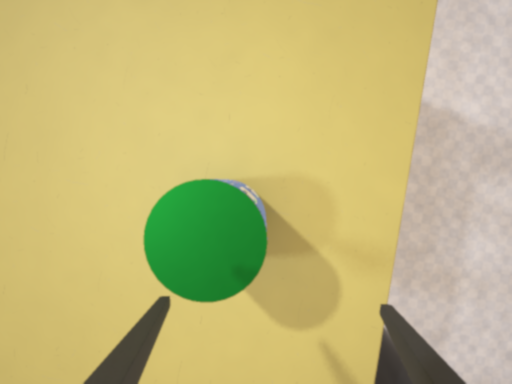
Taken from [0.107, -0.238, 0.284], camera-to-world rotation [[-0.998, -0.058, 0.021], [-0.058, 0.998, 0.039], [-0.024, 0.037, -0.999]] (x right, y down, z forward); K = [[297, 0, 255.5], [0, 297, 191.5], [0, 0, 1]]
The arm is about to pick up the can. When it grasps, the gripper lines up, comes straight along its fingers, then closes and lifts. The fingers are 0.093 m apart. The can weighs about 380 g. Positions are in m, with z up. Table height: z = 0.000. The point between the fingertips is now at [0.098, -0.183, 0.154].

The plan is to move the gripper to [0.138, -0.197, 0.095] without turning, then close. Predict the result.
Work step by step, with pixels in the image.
Open fingertips: [138, 239] and [282, 243]
Their height above the table: 0.095 m
Way in: clear.
The fingers overlap it by 0.016 m from their tips.
Width at the pads: 0.073 m
Once gripped, the pads press on it about 5° from head-on.
Weight: about 380 g
Center of mass: [218, 226]
The pads can hold that.
Answer: It's held firmly, and lifts cleanly.
